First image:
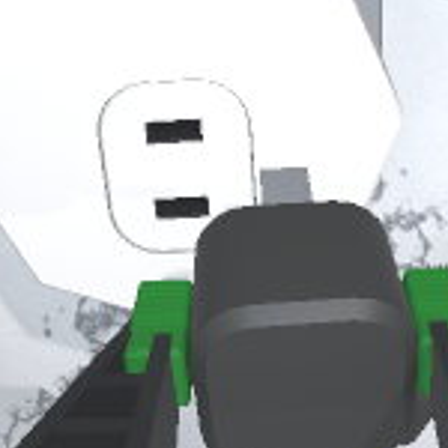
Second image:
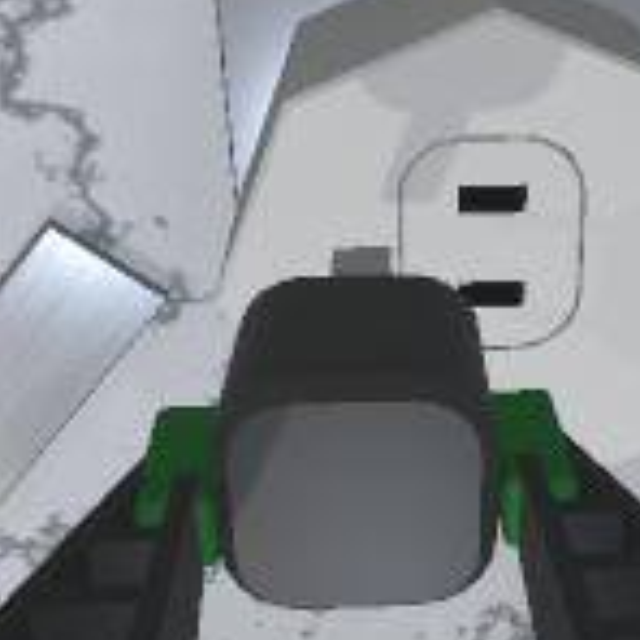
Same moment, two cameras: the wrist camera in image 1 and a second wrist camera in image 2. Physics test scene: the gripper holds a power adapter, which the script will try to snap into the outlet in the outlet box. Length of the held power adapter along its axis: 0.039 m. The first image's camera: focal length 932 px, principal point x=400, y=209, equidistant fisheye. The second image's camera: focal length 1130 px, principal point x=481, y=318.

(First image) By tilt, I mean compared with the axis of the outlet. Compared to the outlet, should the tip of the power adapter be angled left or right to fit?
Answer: Right.
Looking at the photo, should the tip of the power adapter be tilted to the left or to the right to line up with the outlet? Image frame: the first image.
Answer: To the right.
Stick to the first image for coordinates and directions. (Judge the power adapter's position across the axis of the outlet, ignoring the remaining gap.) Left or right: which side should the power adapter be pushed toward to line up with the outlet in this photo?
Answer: left
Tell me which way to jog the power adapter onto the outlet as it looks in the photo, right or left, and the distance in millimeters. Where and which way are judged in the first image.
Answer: Left, 15.7 millimeters
